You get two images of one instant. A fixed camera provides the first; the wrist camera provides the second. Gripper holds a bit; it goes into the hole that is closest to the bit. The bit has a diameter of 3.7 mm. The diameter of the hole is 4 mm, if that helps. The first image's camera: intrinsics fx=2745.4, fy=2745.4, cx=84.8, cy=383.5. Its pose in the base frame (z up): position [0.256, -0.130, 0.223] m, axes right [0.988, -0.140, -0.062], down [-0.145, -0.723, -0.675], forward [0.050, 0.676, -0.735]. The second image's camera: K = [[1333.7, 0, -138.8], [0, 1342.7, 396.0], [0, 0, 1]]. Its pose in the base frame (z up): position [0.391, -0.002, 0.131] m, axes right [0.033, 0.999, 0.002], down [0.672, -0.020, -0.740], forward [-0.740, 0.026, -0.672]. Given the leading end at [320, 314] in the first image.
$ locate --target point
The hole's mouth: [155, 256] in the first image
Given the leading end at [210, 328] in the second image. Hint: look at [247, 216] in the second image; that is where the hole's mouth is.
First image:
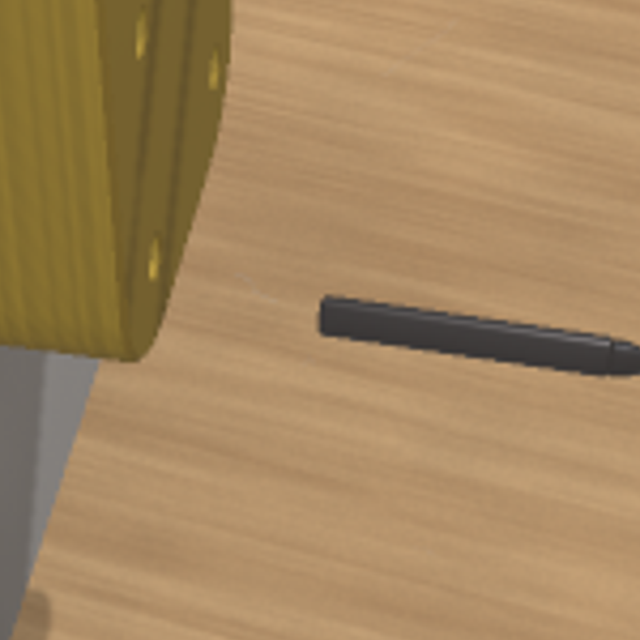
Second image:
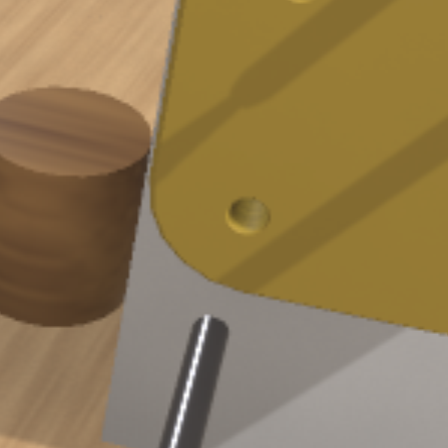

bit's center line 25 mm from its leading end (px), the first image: [604, 356]
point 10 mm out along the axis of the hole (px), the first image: [266, 270]
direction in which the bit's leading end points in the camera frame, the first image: [-0.97, -0.15, 0.19]
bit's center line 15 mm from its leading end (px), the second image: [184, 430]
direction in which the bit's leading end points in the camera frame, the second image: [0.34, -0.65, 0.68]
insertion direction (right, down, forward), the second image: [0.34, -0.63, 0.70]
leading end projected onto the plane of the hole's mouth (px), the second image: [232, 245]
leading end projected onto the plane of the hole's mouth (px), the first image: [155, 293]

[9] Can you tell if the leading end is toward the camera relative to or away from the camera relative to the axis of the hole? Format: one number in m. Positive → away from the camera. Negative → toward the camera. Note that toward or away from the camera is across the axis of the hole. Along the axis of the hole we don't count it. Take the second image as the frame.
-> 0.0039

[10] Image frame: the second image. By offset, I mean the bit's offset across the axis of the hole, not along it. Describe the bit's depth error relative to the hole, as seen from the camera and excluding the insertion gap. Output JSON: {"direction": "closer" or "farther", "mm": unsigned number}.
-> {"direction": "farther", "mm": 3.9}

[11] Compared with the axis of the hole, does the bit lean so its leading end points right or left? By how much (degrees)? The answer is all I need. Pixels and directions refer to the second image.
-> 0.0°
